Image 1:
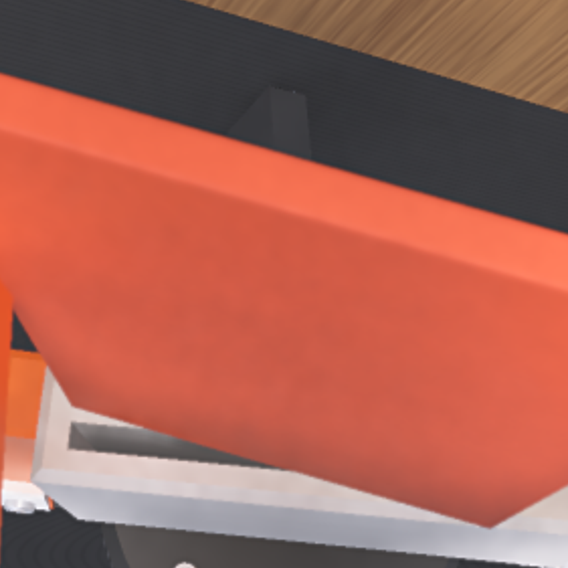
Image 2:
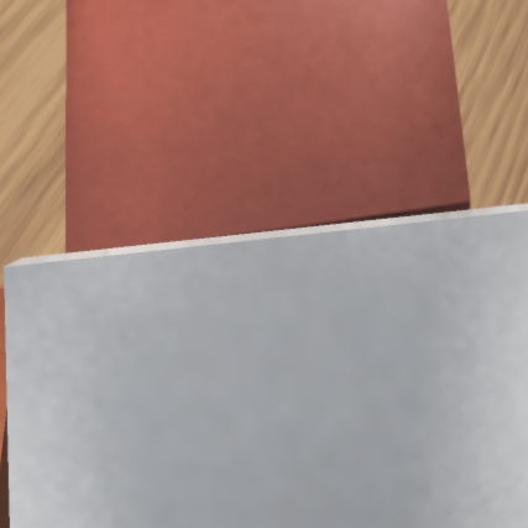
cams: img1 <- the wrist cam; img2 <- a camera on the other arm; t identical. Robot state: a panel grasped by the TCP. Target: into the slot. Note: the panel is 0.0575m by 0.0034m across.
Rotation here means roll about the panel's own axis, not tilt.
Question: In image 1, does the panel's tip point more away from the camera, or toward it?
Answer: away
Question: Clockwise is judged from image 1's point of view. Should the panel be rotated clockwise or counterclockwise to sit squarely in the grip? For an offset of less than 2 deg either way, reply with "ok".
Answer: counterclockwise
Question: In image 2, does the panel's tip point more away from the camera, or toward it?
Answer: toward
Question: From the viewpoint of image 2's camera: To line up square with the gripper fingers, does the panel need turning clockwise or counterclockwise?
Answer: clockwise
